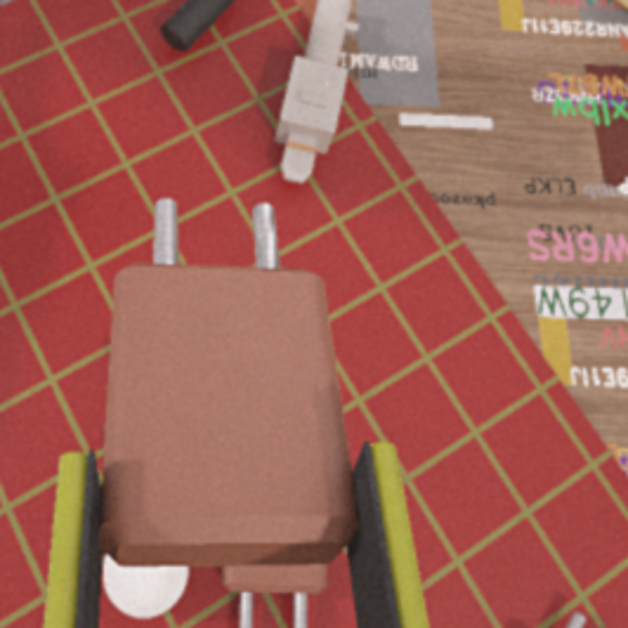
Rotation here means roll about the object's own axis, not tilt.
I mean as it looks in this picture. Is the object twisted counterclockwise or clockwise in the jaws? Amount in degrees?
5° clockwise
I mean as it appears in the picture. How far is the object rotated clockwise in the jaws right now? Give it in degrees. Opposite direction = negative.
+5
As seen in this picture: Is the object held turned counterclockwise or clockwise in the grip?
clockwise
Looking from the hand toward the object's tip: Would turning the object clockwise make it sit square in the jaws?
no
